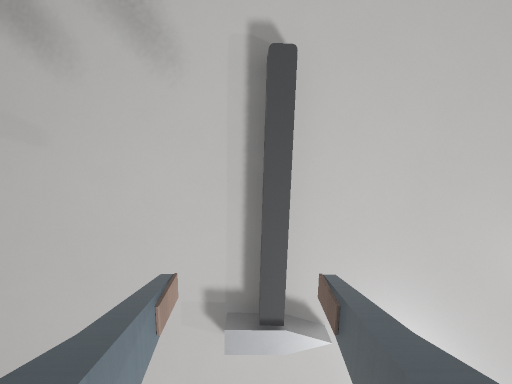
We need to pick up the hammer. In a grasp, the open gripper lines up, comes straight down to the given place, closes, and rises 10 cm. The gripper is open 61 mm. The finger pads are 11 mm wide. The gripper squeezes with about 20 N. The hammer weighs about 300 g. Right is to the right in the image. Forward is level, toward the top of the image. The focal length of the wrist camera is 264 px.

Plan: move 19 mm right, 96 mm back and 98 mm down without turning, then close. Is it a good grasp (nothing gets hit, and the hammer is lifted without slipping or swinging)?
No.
